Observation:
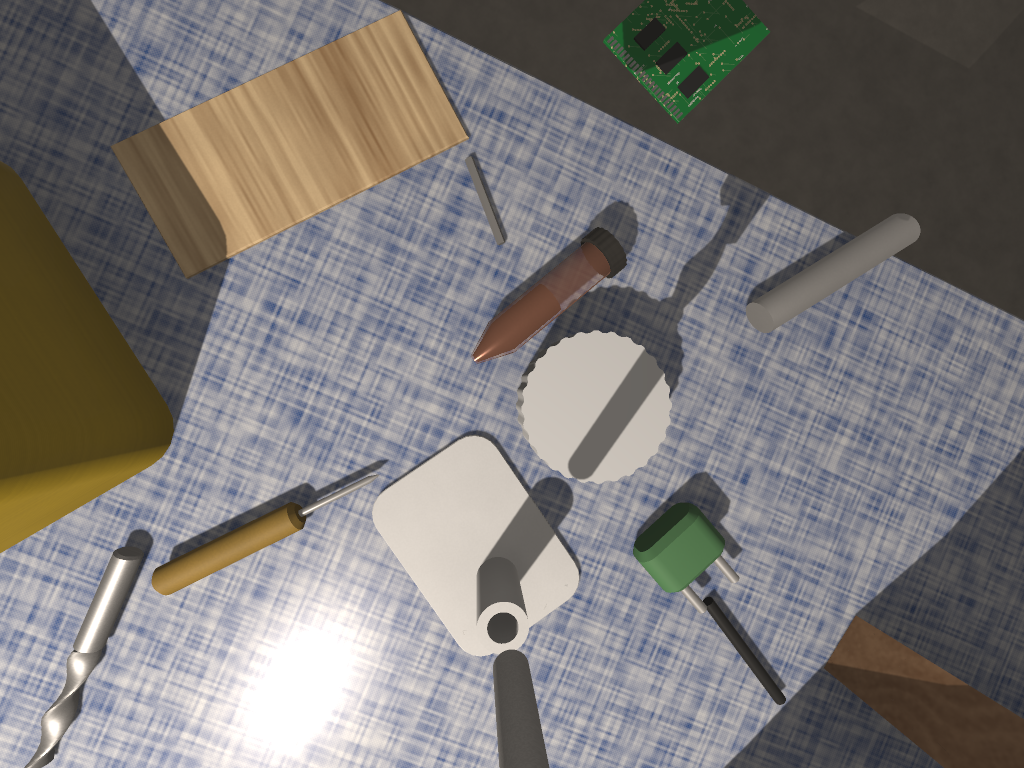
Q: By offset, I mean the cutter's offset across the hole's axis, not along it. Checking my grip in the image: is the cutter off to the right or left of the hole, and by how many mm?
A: Right, 1.0 mm
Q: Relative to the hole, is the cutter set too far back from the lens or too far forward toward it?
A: Too far forward toward the lens, 7.5 mm.
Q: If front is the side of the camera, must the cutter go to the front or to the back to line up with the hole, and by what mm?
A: To the back, 7.5 mm.
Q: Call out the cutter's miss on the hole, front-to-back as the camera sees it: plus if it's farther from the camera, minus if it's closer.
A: -7.5 mm
